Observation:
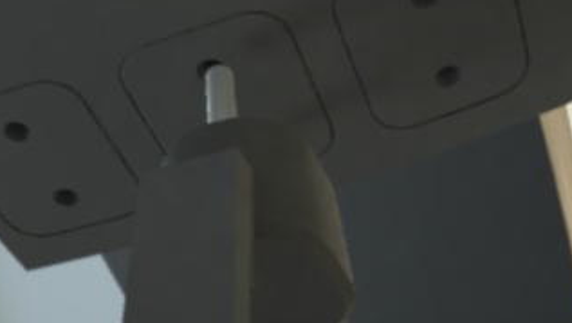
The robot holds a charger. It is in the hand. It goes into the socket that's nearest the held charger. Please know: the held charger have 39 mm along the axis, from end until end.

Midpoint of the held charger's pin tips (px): (242, 111)
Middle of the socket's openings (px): (230, 108)
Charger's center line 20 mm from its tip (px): (251, 198)
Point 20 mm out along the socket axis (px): (238, 192)
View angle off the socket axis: 42 degrees
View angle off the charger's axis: 42 degrees
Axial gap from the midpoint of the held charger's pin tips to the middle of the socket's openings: 4 mm
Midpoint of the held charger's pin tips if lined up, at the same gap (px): (232, 123)
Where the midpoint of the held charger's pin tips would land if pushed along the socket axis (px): (240, 97)
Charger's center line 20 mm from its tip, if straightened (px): (251, 198)

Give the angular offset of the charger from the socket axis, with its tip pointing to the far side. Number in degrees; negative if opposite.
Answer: 0

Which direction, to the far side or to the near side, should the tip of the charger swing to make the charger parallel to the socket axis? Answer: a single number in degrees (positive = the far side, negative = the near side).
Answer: 0

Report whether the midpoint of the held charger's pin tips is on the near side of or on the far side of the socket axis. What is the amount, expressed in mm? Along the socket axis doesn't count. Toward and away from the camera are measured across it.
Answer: 2 mm to the near side

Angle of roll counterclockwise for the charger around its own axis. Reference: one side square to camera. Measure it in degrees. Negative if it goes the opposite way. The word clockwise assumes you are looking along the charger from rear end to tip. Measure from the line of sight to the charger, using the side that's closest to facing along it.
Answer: 19

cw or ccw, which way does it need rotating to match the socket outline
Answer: cw

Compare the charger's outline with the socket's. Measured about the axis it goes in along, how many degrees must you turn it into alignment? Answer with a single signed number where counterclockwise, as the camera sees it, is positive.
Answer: -3 degrees
